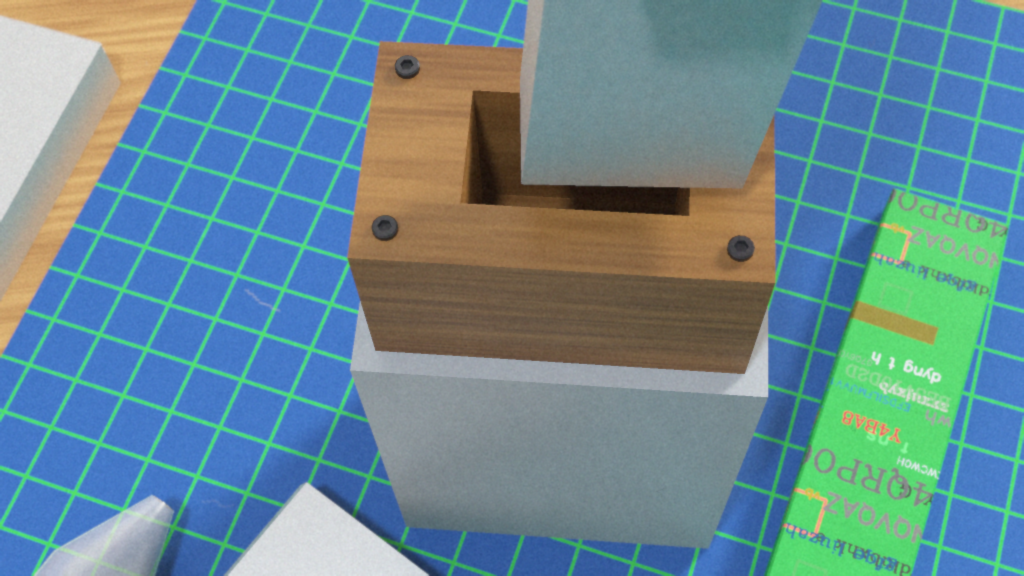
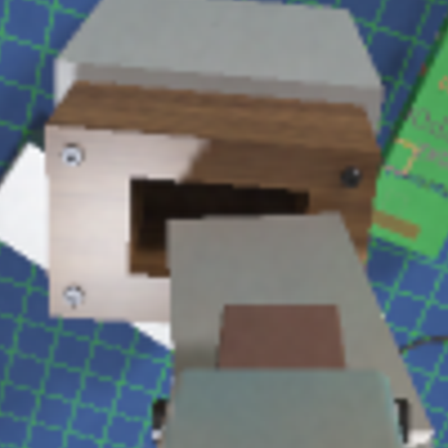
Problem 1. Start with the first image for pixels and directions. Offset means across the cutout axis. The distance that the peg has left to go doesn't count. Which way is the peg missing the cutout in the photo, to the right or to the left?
It's missing it to the right.
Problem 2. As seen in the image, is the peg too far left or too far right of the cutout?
Too far right
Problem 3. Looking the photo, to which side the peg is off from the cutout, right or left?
Right
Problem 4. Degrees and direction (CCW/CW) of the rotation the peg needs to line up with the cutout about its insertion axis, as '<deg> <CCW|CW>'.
5 CW
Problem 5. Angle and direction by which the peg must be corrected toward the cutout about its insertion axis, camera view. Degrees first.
5° clockwise
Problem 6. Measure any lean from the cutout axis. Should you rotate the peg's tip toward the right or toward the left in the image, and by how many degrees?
Toward the right, 5°
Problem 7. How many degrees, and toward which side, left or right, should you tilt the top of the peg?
5 degrees, left
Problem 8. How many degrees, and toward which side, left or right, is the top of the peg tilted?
5 degrees, right
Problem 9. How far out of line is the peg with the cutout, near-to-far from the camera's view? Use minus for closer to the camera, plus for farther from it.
-1.7 mm
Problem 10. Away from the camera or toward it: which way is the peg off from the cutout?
toward
